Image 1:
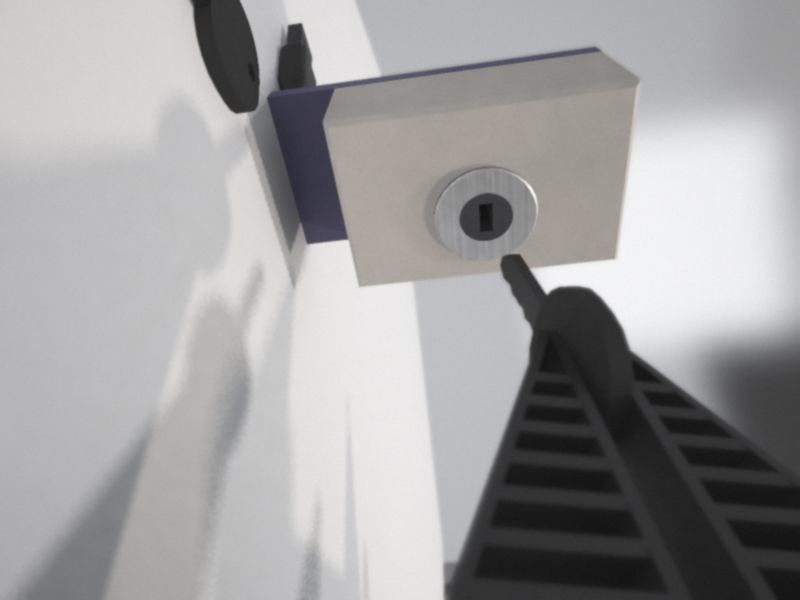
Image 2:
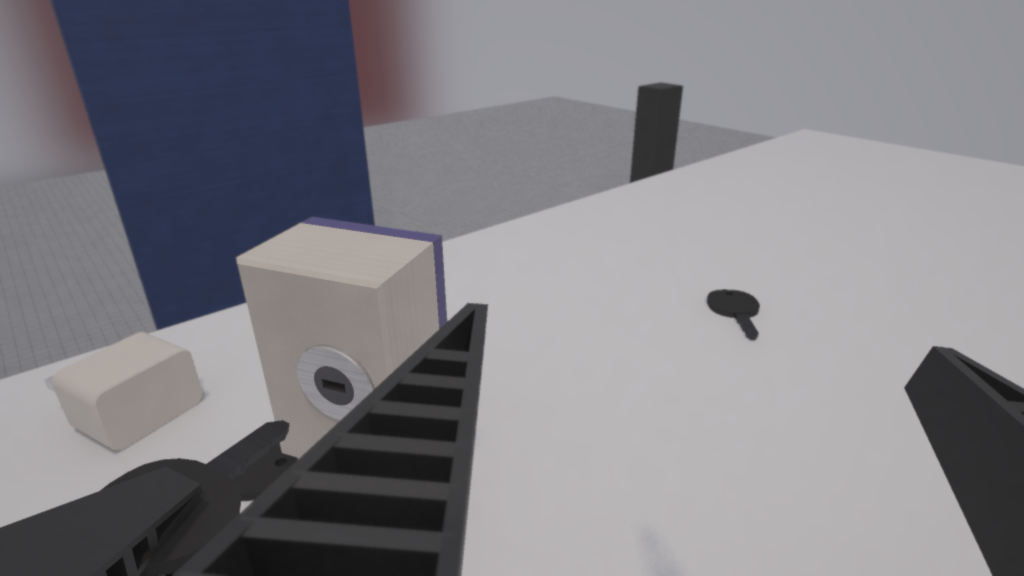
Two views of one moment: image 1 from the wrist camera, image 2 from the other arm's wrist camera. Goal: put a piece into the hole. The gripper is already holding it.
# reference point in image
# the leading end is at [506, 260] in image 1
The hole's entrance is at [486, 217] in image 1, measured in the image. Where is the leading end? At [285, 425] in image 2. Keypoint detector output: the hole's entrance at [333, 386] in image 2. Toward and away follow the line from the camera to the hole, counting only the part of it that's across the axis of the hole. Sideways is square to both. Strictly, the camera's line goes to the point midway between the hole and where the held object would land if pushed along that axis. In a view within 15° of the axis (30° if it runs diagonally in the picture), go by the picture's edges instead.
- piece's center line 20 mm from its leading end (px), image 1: [541, 318]
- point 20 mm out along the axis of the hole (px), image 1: [498, 263]
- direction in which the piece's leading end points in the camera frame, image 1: [-0.15, -0.56, 0.81]
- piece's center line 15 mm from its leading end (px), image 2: [238, 459]
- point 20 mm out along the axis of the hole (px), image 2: [284, 433]
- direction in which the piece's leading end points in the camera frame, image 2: [0.35, -0.29, 0.89]
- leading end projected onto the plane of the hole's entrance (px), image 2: [333, 381]
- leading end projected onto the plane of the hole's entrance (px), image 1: [493, 217]
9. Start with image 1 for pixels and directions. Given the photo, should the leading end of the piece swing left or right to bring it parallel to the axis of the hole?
right
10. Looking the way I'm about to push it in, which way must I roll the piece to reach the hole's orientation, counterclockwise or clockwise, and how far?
Counterclockwise, 13°.
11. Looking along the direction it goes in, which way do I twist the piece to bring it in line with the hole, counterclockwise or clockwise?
Twist it 13° counterclockwise.
